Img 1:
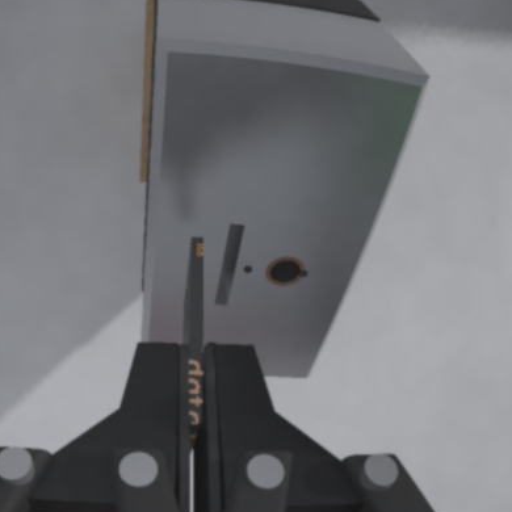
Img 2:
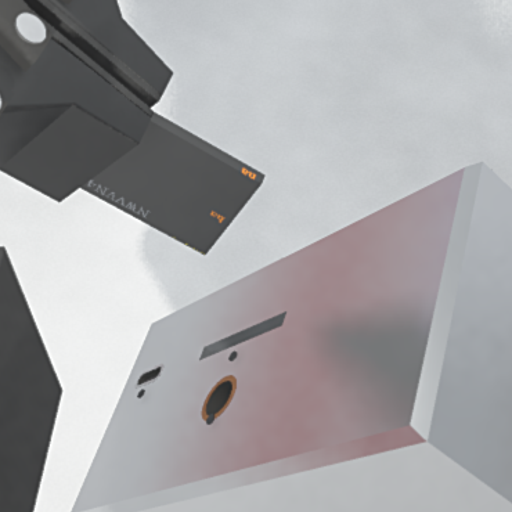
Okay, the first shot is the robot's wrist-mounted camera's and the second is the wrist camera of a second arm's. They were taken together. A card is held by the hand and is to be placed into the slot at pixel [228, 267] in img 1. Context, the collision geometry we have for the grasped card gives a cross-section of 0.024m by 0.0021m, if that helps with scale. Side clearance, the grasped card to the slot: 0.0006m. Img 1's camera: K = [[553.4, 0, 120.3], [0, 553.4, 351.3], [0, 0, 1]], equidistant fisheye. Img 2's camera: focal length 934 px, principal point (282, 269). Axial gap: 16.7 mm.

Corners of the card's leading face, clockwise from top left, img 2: (265, 175), (262, 184), (205, 256), (209, 247)
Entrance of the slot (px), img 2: (240, 336)
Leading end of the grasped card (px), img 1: (192, 273)
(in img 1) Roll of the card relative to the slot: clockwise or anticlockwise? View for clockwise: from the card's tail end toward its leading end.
Anticlockwise
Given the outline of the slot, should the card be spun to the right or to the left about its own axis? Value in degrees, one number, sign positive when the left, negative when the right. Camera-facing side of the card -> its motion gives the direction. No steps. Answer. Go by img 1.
-2
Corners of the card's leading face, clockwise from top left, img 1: (191, 235), (203, 236), (194, 303), (183, 303)
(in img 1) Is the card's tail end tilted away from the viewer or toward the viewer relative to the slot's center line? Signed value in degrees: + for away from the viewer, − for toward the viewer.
14
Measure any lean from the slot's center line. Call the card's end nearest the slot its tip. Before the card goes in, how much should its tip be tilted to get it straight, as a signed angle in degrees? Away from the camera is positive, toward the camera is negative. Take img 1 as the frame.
+14°
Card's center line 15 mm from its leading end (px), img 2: (156, 174)
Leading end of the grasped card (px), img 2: (234, 217)
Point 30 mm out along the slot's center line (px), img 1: (239, 376)
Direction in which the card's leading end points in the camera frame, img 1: [0.07, -0.92, 0.39]
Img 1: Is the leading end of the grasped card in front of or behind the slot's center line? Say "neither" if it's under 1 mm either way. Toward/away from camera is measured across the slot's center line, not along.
In front
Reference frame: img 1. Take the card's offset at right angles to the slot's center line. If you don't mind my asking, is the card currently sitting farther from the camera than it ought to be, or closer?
closer
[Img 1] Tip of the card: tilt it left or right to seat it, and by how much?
Left by 4°
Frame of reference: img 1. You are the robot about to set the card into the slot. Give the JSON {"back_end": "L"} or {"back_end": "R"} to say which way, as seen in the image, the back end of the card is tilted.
{"back_end": "L"}
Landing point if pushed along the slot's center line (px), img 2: (303, 271)
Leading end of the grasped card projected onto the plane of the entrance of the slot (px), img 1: (190, 217)
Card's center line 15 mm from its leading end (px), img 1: (191, 347)
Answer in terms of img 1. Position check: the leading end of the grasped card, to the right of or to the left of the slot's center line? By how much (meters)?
Left, 0.0074 m
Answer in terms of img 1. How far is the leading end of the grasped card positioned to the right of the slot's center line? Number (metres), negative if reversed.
-0.0074
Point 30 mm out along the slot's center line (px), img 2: (110, 244)
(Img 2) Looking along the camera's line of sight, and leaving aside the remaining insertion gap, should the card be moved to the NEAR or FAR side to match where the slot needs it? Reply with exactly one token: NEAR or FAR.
FAR
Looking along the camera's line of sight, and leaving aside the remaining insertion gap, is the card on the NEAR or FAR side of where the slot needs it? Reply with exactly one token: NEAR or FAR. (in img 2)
NEAR
